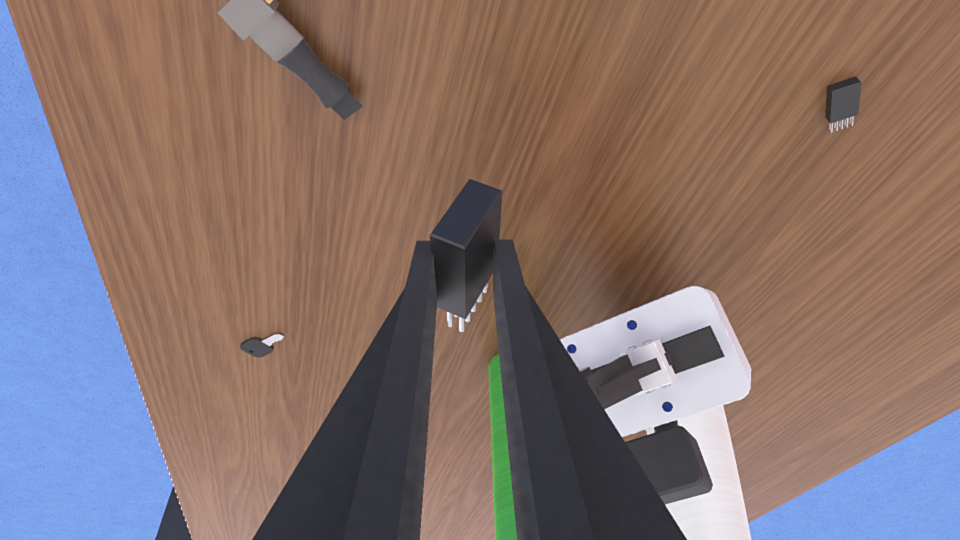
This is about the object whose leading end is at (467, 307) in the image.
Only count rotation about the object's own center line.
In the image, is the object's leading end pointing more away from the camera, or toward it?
away

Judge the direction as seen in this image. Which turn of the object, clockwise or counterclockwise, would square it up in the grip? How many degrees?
counterclockwise, 27.4 degrees

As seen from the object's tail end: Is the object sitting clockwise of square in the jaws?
yes

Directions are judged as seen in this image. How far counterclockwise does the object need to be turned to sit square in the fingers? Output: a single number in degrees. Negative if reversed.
27.4

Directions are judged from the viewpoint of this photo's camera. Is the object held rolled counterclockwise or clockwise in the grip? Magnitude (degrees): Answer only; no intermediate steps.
clockwise, 27.4 degrees
